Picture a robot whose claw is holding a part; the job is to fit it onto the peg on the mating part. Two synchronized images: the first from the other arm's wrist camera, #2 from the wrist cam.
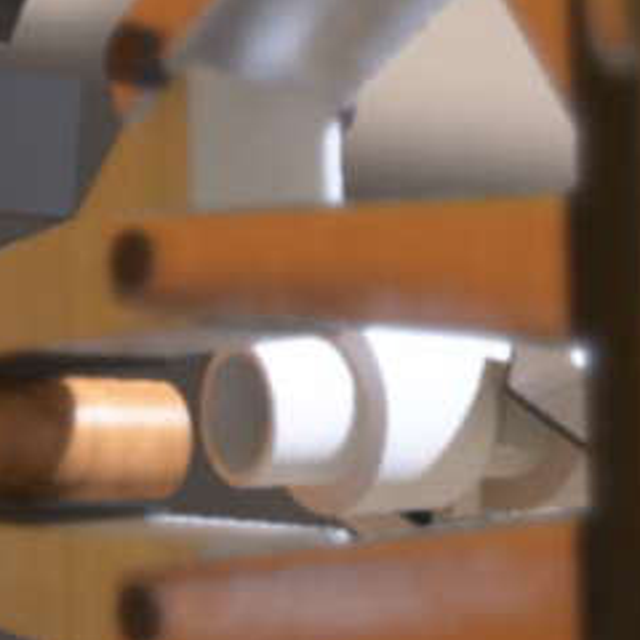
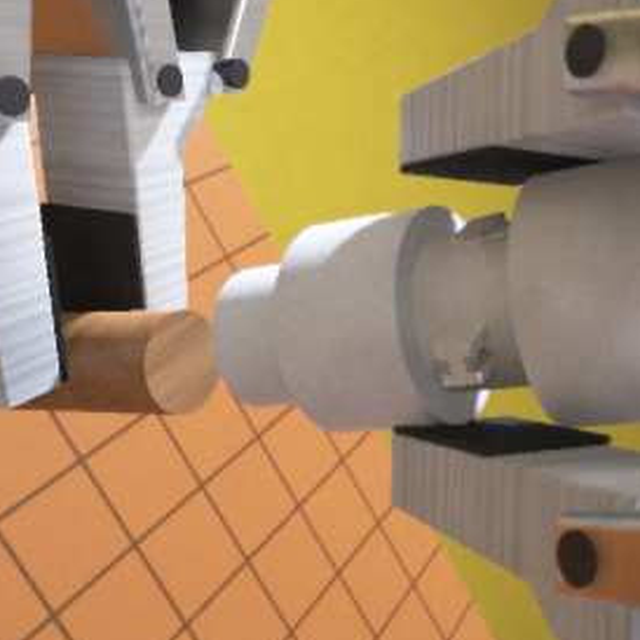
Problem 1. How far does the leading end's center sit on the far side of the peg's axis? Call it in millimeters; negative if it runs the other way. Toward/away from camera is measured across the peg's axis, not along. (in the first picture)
-2
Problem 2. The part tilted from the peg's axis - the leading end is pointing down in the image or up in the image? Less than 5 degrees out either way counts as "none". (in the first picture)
none
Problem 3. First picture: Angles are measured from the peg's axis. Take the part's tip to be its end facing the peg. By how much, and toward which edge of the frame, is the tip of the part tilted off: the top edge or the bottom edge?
2° toward the bottom edge
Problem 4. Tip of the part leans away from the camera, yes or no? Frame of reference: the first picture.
Yes
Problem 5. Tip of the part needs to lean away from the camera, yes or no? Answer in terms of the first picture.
No
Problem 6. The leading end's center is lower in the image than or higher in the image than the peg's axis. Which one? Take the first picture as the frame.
higher
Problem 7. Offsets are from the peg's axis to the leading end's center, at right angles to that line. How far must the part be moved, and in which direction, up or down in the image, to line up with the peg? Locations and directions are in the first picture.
3 mm down
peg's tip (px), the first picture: [158, 440]
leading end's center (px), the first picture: [235, 413]
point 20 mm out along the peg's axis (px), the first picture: [292, 441]
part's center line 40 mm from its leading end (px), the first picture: [491, 408]
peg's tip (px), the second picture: [185, 362]
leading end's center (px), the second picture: [257, 338]
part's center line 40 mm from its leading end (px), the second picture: [544, 301]
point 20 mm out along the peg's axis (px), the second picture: [312, 362]
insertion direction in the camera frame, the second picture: [-0.92, 0.04, 0.38]
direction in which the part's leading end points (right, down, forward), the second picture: [-0.92, 0.14, 0.37]
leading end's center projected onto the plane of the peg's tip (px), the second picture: [198, 338]
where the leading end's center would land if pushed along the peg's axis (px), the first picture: [167, 411]
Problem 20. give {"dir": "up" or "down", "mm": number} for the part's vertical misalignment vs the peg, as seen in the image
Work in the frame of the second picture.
{"dir": "up", "mm": 3}
